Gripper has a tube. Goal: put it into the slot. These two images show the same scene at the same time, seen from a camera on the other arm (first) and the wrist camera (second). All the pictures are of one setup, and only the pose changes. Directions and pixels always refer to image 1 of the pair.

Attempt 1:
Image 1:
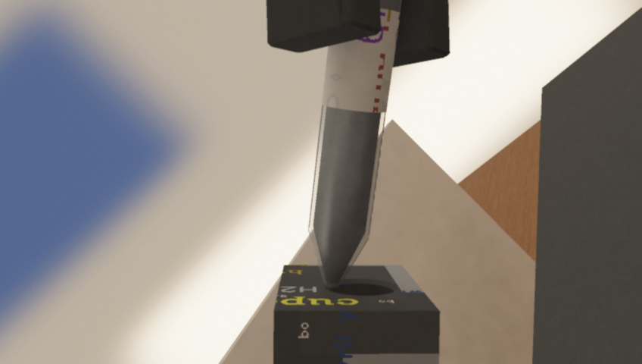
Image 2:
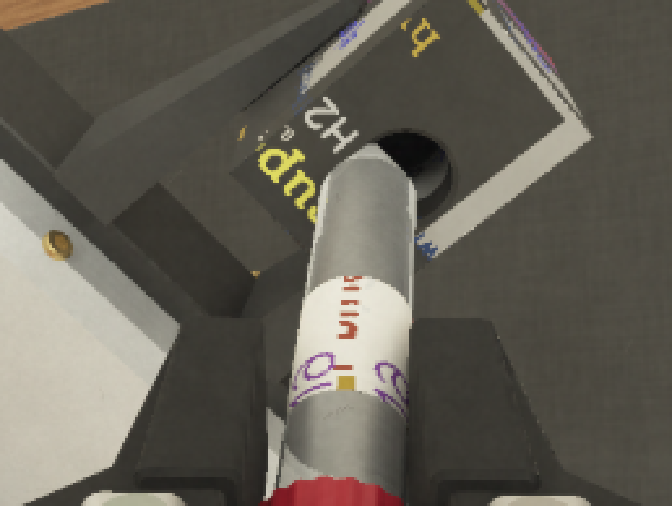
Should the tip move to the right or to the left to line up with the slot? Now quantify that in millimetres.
right, 5.3 mm
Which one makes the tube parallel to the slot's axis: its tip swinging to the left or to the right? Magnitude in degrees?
right, 6°
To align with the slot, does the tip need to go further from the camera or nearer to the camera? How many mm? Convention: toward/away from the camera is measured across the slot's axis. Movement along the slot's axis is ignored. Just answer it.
further, 1.1 mm
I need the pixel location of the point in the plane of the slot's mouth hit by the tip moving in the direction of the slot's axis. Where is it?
(332,287)
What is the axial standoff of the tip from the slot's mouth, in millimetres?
0.4 mm

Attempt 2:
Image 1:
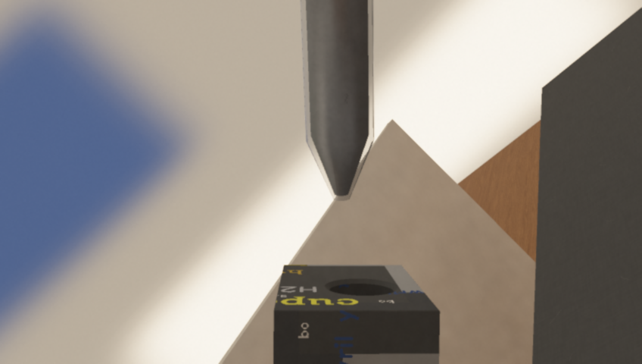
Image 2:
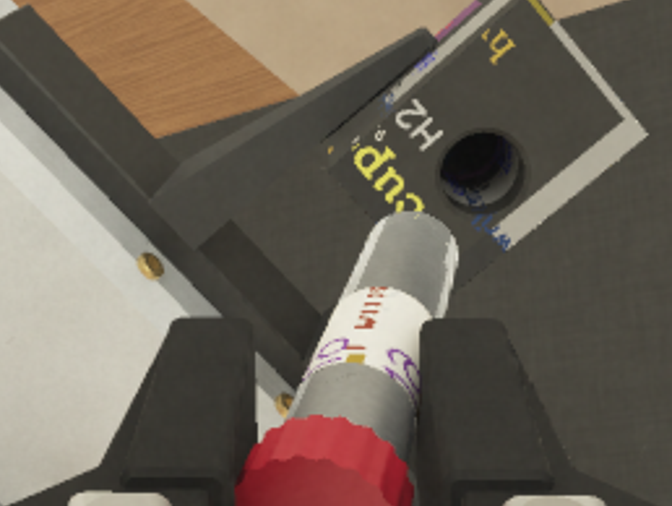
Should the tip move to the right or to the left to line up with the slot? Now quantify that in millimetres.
right, 3.6 mm
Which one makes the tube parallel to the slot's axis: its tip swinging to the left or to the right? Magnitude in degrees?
left, 2°
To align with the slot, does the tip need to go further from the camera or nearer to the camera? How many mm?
further, 9.4 mm
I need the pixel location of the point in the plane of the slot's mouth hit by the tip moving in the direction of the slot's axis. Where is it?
(340,299)
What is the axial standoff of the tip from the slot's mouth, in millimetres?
16.9 mm

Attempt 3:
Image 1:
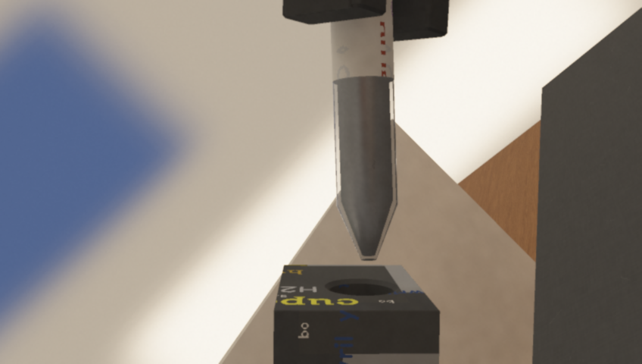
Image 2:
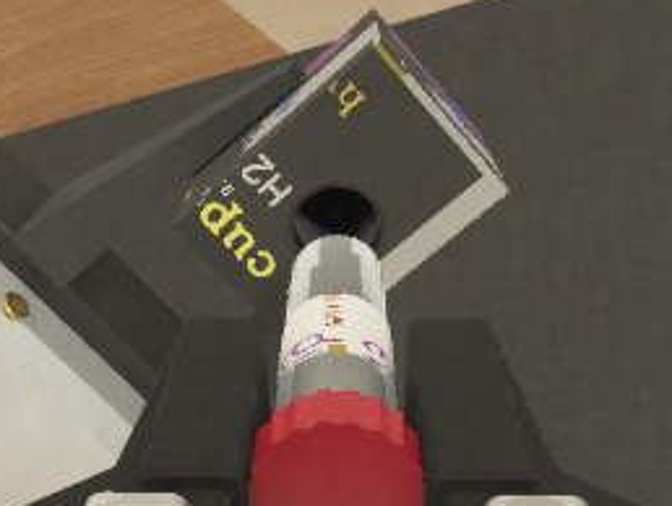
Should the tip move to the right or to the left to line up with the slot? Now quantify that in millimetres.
left, 1.3 mm
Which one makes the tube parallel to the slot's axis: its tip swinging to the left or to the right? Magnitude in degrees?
left, 2°
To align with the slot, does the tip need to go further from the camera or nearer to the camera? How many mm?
further, 0.9 mm
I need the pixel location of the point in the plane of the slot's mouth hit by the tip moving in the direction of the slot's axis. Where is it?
(368,287)
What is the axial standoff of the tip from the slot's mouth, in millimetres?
5.2 mm

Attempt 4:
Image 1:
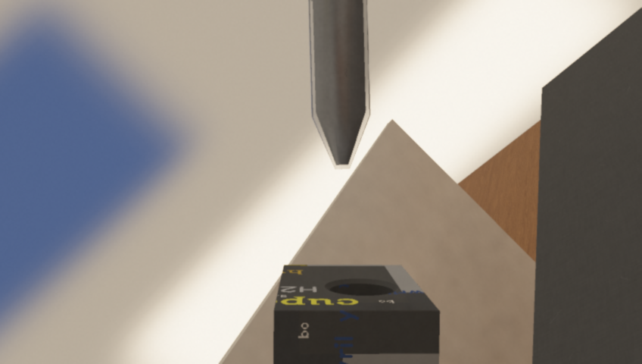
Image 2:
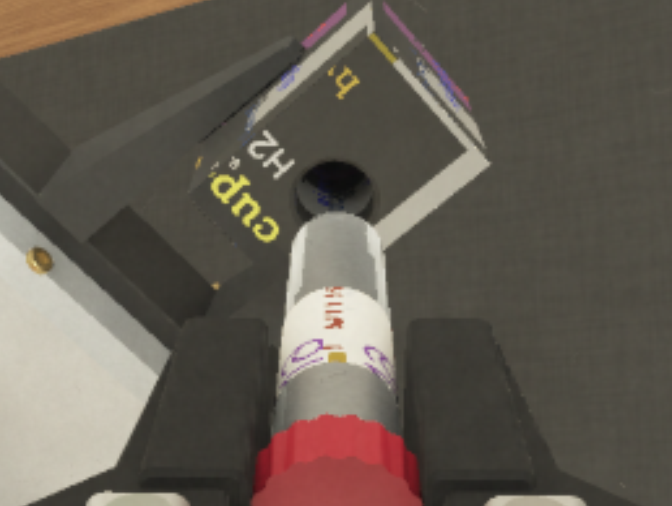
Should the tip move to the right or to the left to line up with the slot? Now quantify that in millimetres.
right, 3.7 mm
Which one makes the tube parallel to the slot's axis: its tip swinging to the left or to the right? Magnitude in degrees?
left, 2°
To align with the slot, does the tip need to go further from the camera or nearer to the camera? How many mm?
nearer, 3.3 mm
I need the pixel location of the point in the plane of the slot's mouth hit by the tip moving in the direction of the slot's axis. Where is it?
(341,282)
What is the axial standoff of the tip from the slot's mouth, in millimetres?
21.4 mm
